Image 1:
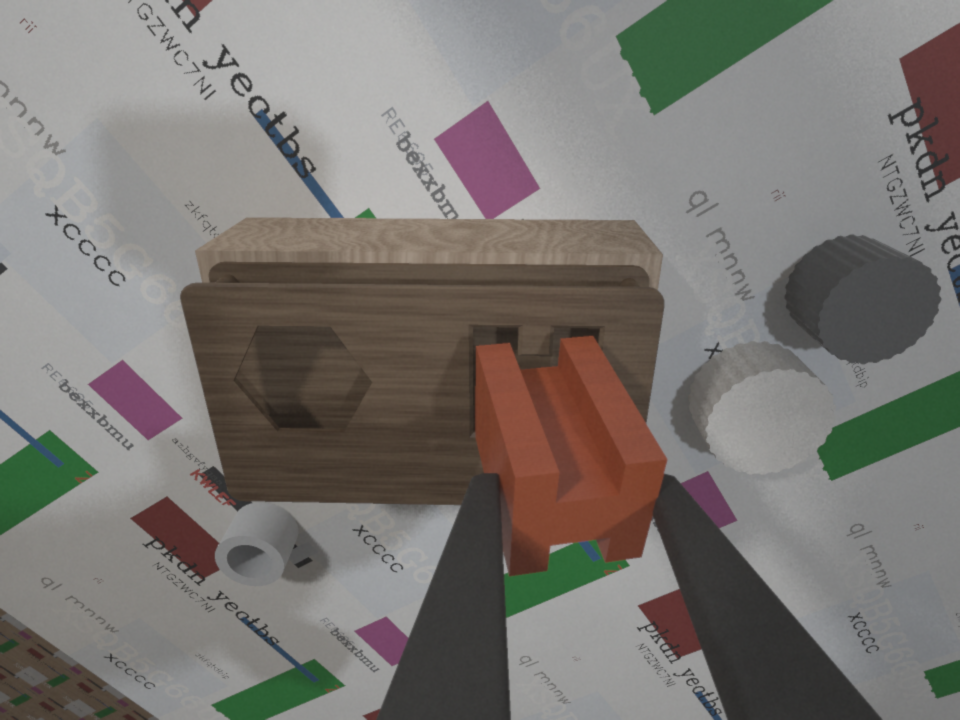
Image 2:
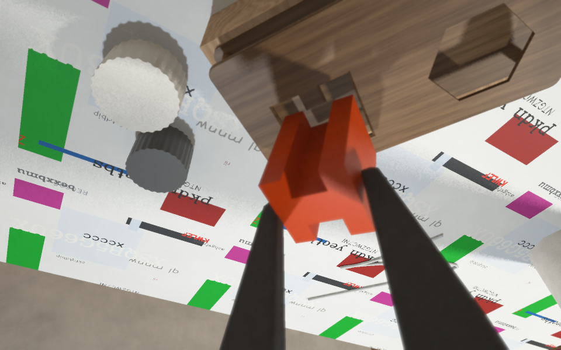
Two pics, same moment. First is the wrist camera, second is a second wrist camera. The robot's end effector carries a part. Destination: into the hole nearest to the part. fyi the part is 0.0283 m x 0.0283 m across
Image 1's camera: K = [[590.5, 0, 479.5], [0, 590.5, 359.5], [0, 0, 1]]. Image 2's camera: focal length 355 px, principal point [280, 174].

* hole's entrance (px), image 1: [533, 384]
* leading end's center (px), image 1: [531, 388]
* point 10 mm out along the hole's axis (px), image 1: [536, 404]
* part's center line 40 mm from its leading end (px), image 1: [581, 513]
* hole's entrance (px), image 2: [324, 122]
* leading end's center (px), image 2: [331, 135]
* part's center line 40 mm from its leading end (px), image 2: [317, 204]
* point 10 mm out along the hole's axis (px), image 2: [327, 136]
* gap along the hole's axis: 7 mm
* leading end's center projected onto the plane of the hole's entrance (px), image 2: [328, 125]
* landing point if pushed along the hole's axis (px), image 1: [530, 375]
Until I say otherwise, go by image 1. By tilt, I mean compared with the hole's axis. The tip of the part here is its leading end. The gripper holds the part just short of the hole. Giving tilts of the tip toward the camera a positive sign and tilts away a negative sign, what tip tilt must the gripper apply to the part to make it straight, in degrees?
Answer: -9°
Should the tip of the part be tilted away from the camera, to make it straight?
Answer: Yes
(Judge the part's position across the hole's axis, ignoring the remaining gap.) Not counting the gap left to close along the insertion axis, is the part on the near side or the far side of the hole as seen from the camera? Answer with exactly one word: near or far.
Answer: near
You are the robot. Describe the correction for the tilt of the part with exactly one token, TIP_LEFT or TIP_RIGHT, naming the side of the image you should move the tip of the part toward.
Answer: TIP_RIGHT
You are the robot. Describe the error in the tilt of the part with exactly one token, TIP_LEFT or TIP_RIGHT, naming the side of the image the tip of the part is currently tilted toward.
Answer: TIP_LEFT
